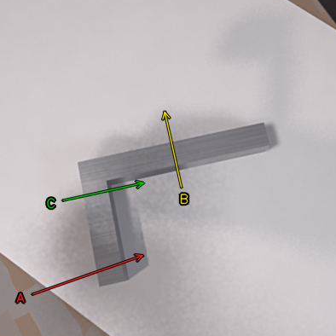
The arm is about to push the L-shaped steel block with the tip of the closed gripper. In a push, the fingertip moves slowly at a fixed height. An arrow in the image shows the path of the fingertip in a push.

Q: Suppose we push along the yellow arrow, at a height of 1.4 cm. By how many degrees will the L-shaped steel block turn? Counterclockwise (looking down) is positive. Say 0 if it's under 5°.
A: 26
